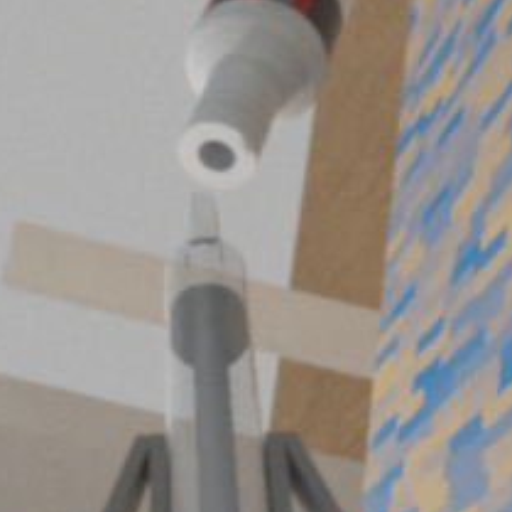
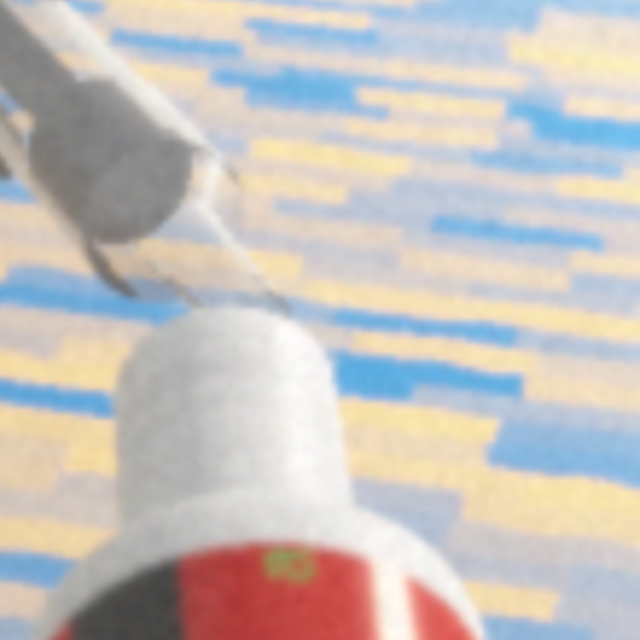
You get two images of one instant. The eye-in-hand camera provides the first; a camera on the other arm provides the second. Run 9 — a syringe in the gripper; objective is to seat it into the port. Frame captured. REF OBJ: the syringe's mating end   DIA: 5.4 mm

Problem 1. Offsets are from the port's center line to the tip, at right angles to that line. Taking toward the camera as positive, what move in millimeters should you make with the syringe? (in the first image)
3 mm
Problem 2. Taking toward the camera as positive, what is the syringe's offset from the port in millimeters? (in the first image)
-3 mm
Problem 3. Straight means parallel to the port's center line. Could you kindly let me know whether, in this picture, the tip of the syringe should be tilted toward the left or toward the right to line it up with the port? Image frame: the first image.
The tip should be tilted toward the right.
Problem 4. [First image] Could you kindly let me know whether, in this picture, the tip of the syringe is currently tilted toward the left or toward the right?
The tip is tilted toward the left.
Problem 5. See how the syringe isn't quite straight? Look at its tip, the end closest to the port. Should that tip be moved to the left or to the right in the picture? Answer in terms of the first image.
Right
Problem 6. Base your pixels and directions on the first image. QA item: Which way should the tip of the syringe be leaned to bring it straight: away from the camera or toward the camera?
The tip should be leaned 15° toward the camera.
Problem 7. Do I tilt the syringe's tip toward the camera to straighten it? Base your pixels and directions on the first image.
Yes.
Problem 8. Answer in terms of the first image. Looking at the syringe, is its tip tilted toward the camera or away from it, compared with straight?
away
